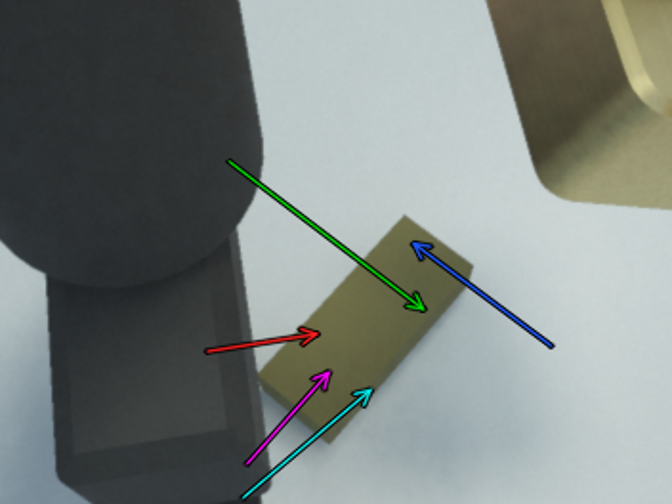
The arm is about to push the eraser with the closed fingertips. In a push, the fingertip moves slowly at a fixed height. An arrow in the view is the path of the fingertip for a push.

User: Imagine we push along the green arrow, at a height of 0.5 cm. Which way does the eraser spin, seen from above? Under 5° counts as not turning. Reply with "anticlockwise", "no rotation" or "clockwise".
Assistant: clockwise
